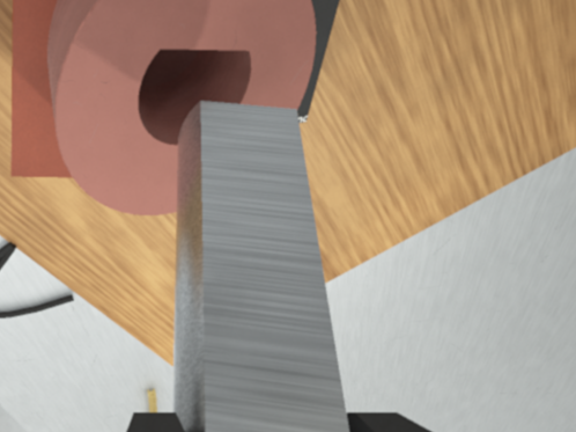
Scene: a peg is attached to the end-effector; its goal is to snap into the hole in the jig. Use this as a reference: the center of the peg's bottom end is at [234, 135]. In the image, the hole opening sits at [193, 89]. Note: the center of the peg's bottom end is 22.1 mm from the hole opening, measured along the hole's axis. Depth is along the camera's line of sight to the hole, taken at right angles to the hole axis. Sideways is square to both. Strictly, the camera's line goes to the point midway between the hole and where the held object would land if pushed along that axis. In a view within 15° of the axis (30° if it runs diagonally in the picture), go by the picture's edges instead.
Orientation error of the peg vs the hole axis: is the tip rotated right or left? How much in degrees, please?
14.4° right
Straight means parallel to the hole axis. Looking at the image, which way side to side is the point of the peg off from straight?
Right
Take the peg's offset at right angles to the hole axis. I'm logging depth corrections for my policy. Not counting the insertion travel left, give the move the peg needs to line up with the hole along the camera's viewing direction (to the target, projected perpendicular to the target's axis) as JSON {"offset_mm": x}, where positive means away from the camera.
{"offset_mm": -3.0}
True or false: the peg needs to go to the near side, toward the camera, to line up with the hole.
True
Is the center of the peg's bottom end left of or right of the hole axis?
right
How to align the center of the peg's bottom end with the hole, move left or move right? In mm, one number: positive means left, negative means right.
2.2
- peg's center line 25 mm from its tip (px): [240, 221]
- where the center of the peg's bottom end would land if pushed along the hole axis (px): [207, 92]
